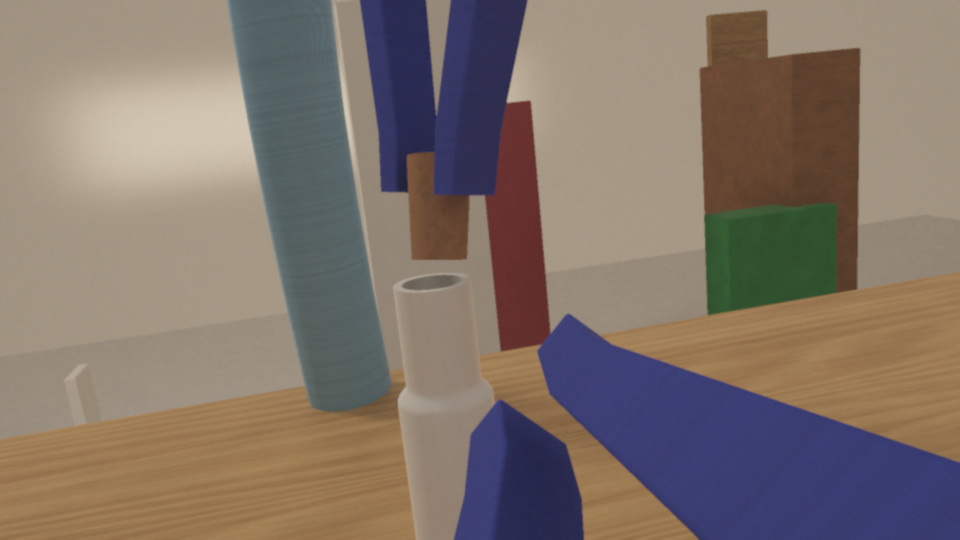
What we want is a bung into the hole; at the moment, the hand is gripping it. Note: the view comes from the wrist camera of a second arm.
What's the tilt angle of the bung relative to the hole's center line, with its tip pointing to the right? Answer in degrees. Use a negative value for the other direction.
-6

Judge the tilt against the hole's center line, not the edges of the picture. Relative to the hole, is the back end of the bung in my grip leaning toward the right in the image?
Yes

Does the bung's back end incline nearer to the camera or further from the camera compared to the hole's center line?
further

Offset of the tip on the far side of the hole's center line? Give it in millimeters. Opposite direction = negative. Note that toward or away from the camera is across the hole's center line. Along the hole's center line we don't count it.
-2

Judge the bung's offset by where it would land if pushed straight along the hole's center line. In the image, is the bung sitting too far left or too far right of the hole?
Right

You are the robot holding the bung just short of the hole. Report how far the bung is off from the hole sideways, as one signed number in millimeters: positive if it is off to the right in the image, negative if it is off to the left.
+3 mm

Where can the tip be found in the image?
(439, 259)

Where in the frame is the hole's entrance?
(431, 282)

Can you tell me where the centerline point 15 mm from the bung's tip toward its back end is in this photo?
(439, 210)

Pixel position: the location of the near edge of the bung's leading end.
(440, 259)

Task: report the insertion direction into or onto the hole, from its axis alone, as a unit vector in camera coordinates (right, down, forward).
[0.10, 0.97, 0.22]

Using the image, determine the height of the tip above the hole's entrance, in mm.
7 mm

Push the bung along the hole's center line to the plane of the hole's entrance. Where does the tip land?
(442, 282)
